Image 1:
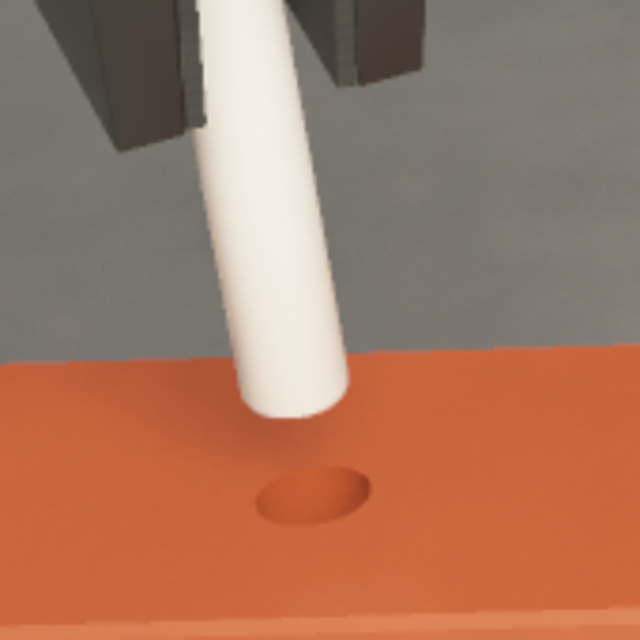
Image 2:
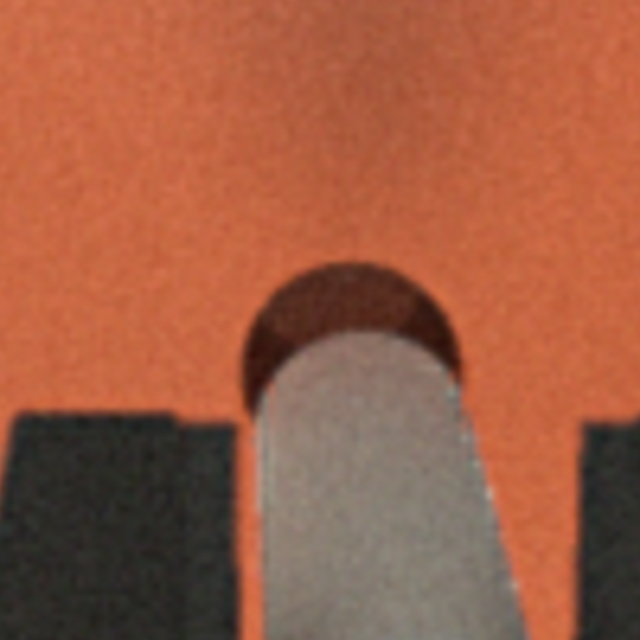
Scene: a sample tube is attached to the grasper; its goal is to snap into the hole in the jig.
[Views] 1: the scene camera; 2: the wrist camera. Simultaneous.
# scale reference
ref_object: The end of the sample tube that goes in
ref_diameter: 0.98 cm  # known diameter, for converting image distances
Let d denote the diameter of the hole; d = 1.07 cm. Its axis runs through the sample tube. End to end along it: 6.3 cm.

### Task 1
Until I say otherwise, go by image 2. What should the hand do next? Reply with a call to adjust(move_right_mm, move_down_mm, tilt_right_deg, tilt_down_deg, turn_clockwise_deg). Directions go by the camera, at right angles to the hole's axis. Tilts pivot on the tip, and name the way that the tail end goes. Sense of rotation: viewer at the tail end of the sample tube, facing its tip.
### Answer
adjust(-0.1, -0.3, 0, 0, 0)
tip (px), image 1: (296, 394)
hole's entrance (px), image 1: (313, 495)
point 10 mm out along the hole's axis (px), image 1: (296, 402)
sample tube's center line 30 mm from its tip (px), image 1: (243, 101)
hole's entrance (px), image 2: (351, 373)
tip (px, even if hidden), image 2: (362, 436)
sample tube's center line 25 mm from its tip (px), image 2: (388, 599)
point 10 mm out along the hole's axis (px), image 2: (359, 425)
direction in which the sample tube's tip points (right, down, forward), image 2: [0.00, 0.01, 1.00]
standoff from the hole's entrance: 11.0 mm
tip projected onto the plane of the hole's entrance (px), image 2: (353, 379)
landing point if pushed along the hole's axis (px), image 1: (315, 496)
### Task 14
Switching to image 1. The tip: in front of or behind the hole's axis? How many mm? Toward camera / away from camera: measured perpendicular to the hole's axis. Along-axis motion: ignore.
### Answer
in front, 0.2 mm
